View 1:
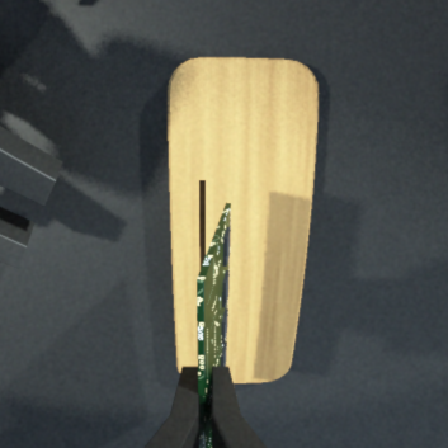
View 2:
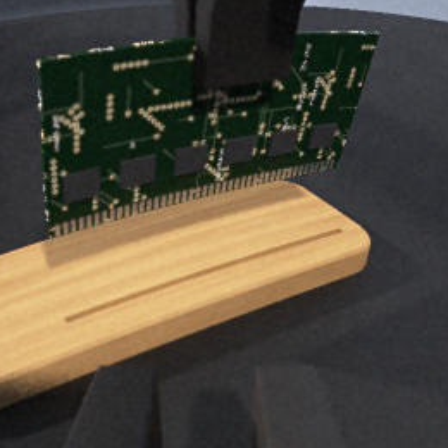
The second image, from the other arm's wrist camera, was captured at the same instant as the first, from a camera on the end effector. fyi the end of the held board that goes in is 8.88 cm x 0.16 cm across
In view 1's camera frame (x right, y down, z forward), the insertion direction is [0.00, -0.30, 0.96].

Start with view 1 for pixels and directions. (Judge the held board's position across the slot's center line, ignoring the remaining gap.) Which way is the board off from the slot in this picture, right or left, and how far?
Right, 8.1 mm
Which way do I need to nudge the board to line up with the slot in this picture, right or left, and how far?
Left, 8.1 mm
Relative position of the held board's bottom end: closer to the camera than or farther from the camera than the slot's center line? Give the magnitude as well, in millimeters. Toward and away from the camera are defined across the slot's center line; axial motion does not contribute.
1.5 mm farther
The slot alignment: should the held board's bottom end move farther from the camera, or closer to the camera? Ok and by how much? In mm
1.5 mm closer
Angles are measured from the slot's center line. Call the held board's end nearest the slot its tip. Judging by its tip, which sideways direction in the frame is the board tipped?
Right
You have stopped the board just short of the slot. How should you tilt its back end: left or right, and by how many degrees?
Right, 10.2°
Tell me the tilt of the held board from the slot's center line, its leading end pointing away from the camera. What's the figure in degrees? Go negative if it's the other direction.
-0.4
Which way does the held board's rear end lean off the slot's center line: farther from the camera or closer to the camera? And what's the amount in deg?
0.4° farther
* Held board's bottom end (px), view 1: (225, 321)
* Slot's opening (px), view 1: (202, 290)
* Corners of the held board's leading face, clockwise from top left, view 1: (226, 209), (231, 209), (224, 399), (220, 399)
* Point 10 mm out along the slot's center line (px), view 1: (202, 305)
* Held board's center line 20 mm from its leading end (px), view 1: (216, 359)
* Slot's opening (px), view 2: (220, 267)
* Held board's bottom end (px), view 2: (209, 194)
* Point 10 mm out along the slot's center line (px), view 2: (221, 236)
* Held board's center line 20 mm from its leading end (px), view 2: (220, 129)
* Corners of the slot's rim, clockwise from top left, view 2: (69, 315), (336, 229), (341, 232), (72, 321)
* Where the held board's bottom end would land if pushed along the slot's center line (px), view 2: (208, 251)
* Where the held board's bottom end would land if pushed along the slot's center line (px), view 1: (223, 293)
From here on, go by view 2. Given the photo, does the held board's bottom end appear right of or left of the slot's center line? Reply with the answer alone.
Left
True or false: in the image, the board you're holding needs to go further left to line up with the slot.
False
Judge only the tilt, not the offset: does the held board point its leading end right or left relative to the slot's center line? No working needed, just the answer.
Left
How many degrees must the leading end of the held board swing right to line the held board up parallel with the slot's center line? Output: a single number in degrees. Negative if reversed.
+6.2
